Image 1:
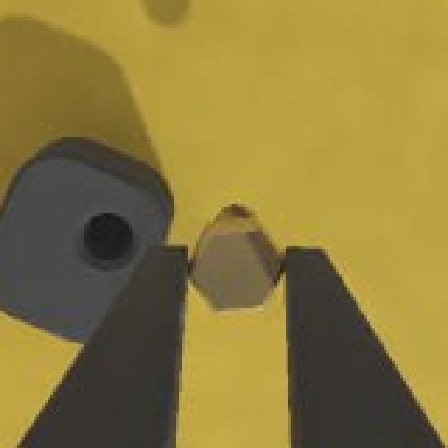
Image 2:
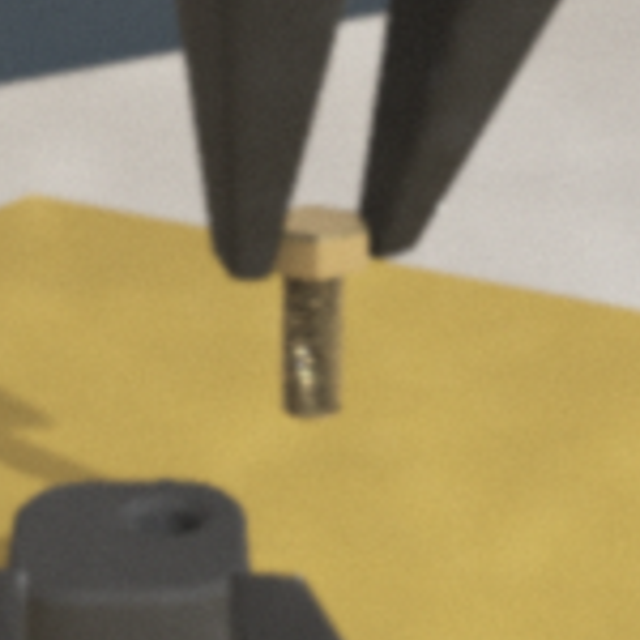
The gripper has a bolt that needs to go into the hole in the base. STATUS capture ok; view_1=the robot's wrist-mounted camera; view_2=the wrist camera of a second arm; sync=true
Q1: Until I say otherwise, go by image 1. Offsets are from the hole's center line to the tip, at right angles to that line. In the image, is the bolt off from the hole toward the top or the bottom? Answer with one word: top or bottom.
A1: top

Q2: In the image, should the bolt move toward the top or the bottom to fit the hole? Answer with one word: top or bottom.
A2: bottom

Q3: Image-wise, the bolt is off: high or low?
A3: High

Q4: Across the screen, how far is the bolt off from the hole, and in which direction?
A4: 28.0 mm to the right

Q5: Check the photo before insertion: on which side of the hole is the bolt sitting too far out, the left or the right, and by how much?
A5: The right, 28.0 mm

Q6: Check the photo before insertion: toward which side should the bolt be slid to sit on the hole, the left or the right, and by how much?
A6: The left, 28.0 mm
